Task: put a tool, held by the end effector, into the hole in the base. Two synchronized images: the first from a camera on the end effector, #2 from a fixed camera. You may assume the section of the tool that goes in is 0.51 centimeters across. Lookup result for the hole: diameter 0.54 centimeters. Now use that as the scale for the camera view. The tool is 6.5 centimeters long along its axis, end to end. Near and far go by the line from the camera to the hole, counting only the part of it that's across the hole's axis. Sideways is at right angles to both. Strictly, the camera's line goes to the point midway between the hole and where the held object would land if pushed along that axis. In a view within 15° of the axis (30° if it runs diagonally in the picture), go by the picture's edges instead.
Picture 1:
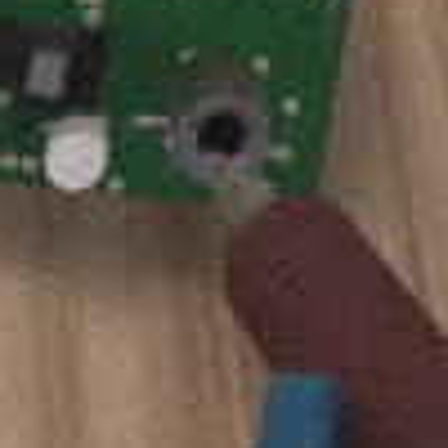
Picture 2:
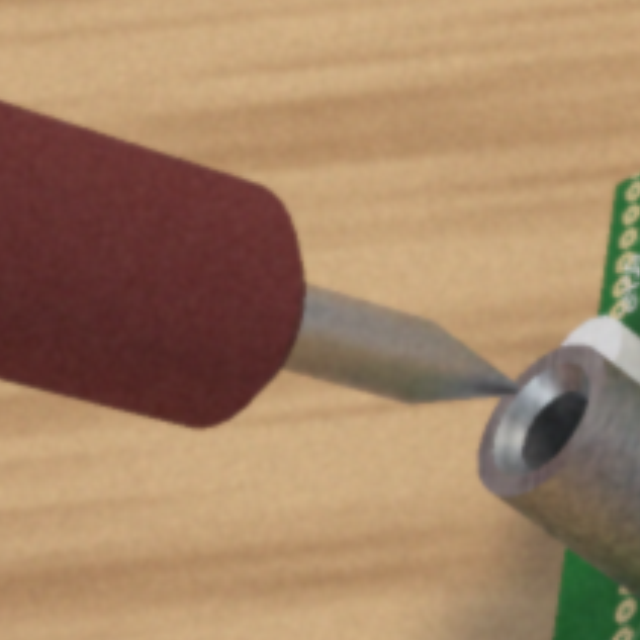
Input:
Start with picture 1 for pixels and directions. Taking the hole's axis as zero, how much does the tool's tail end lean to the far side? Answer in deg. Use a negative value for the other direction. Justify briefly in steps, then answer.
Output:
Tip at (210,152)
50 mm back along its center line: (418,436)
If it were straight, that would be at (232,403)
The difference has a component of 83.5 px to the far side
At about 11.71 px/mm, that's 83.5 / 11.71 = 7.1 mm
Its tail end leans asin(7.1 / 50) = 8° that way, so its tip points to the near side
Final answer: +8
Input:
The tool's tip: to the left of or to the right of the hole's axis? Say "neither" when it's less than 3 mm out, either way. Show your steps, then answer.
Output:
Tip at (210,152), hole at (221,141)
Gap along the axis ≈ 1.9 mm
Pushed straight in, it lands at (209,145)
Its miss has a component of 12.4 px left
Scale that way ≈ 9.39 px/mm
Offset = 12.4 / 9.39 = 1.3 mm
Final answer: neither
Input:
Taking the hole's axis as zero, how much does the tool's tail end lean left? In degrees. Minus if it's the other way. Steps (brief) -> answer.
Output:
Tip at (210,152)
50 mm back along its center line: (418,436)
If it were straight, that would be at (232,403)
The difference has a component of 183.9 px right
At about 12.3 px/mm, that's 183.9 / 12.3 = 15.0 mm
Its tail end leans asin(15.0 / 50) = 17° that way, so its tip points left
Final answer: -17
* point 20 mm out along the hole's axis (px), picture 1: (230,223)
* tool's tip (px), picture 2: (514,389)
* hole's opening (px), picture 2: (541,419)
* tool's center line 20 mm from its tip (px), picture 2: (246,312)
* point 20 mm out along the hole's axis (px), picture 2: (294,235)
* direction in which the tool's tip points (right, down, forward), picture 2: [0.70, 0.17, 0.70]
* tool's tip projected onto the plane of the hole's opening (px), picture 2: (537,406)
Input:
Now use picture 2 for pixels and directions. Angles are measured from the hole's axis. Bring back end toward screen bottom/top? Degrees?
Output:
Toward screen top, 16°
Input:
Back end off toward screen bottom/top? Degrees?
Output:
Toward screen bottom, 16°
